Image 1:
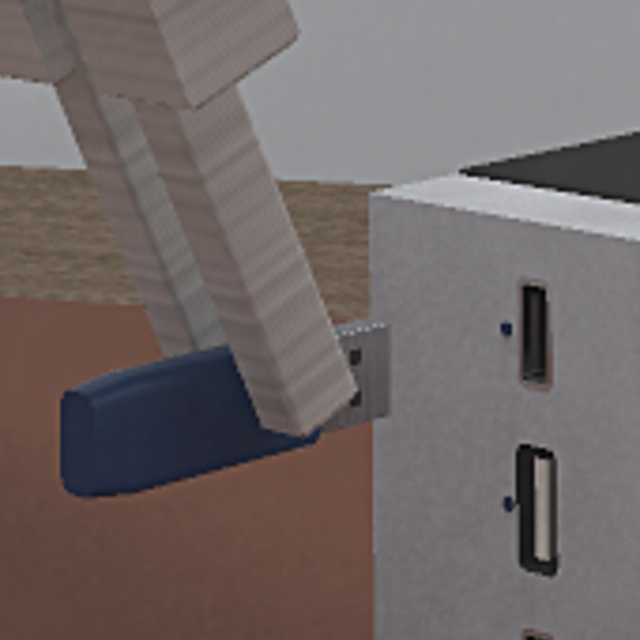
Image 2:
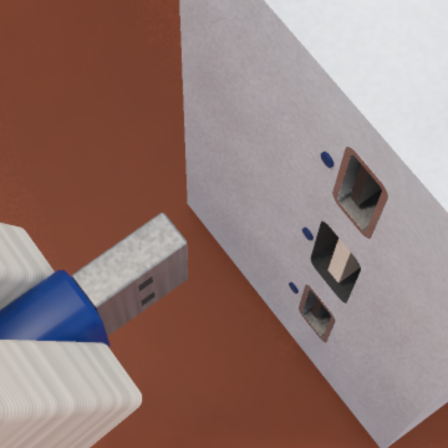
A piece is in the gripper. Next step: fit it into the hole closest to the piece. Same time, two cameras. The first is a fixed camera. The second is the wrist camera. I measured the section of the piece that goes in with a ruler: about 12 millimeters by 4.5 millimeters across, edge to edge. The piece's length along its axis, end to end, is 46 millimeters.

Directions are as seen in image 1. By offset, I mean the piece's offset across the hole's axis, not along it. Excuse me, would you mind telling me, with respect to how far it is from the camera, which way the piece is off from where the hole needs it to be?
Too far from the camera
